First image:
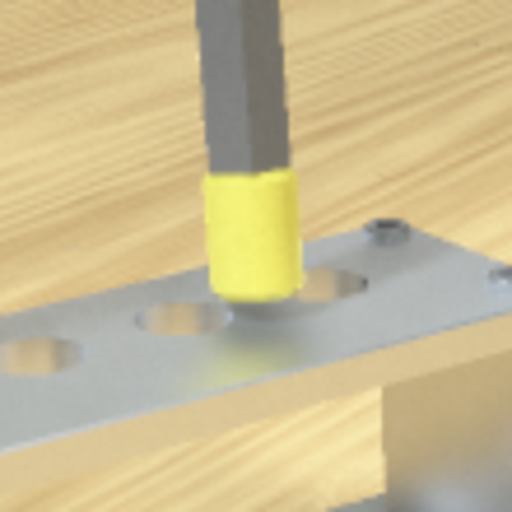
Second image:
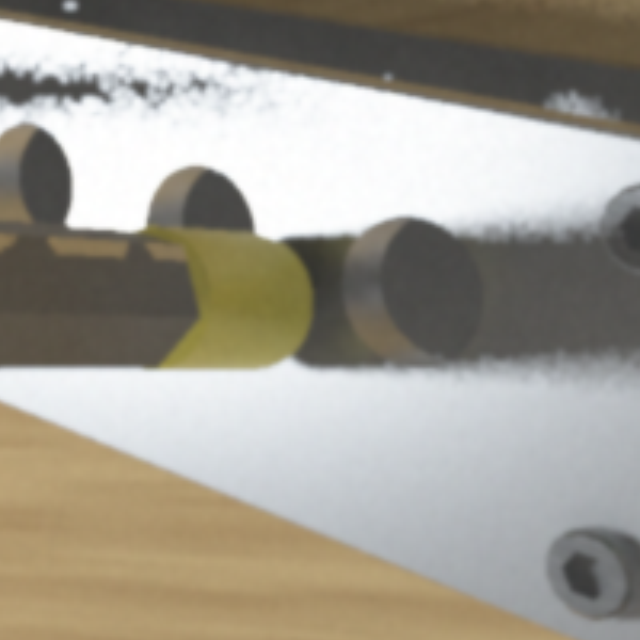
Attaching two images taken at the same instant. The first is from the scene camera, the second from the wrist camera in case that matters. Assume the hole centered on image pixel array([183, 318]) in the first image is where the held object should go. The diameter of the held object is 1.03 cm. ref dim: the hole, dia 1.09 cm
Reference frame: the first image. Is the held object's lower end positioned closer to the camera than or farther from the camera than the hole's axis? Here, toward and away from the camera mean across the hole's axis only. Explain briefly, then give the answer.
The first image: leading end at [258, 294], hole at [183, 318]
The second image: leading end at [258, 301], hole at [199, 232]
Let g be the gap along the axis, d the offset away from the first image's camera, and s the offset to the right in the first image
s ≈ 8.2 mm
In the first image it looks 2.3 mm out along the axis: 0.94 g + 0.34 d - 0.01 s = 2.3
In the second image it looks -3.4 mm out along the axis: 0.63 g - 0.61 d - 0.48 s = -3.4
Solving: g = 2.1 mm, d = 1.3 mm
Final answer: Farther
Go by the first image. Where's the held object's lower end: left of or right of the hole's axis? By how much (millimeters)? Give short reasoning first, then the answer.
Leading end at [258, 294], hole at [183, 318]
Gap along the axis ≈ 2.0 mm
Pushed straight in, it lands at [258, 312]
Its miss has a component of 75.5 px right
Scale that way ≈ 9.15 px/mm
Offset = 75.5 / 9.15 = 8.3 mm
Final answer: 8.3 mm right
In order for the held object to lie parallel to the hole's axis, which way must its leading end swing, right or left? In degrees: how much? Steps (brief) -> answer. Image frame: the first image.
Leading end at [258, 294]
20 mm back along its center line: [245, 114]
If it were straight, that would be at [254, 118]
The difference has a component of 8.9 px left
At about 9.25 px/mm, that's 8.9 / 9.25 = 1.0 mm
Its tail end leans asin(1.0 / 20) = 3° that way, so its leading end points right
Final answer: 3° left
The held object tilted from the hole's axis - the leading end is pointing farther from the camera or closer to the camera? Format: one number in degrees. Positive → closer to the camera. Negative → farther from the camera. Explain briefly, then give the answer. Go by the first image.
Leading end at [258, 294]
20 mm back along its center line: [245, 114]
If it were straight, that would be at [254, 118]
The difference has a component of 6.3 px farther from the camera
At about 2.45 px/mm, that's 6.3 / 2.45 = 2.6 mm
Its tail end leans asin(2.6 / 20) = 7° that way, so its leading end points closer to the camera
Final answer: 7
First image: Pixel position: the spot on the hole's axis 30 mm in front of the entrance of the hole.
[175, 51]
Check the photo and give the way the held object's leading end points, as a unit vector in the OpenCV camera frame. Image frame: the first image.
[0.07, 0.99, 0.12]
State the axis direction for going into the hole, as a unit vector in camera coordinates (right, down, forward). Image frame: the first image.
[0.01, 0.97, 0.24]
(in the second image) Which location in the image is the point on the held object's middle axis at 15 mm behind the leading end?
[132, 297]
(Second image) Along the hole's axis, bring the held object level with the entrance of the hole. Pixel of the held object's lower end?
[275, 299]
